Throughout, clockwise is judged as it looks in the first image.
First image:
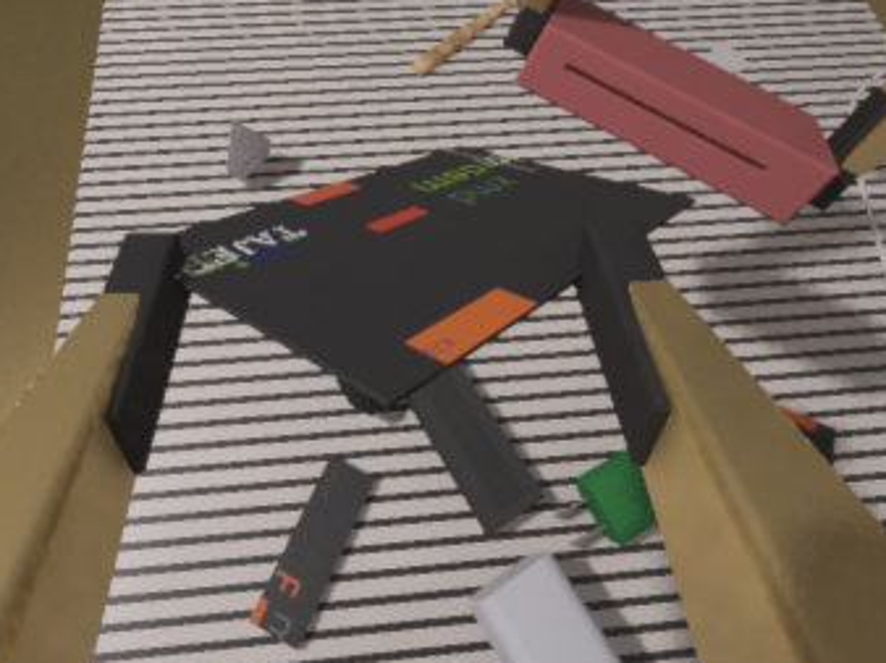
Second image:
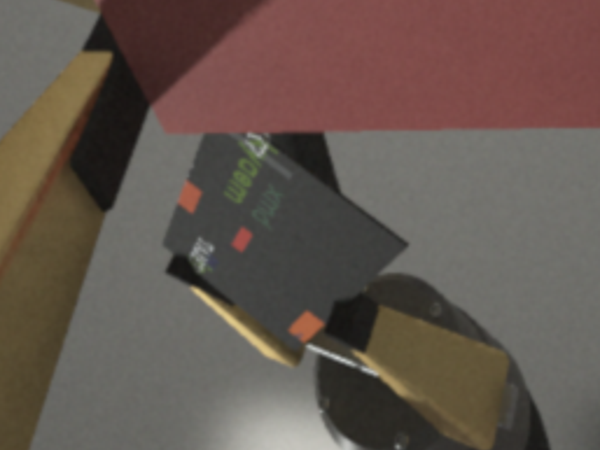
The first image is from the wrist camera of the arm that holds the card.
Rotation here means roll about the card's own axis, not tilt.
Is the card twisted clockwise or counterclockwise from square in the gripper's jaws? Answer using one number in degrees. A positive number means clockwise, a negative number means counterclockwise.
3
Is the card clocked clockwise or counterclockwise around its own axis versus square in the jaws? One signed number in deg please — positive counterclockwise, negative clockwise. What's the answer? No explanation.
-3
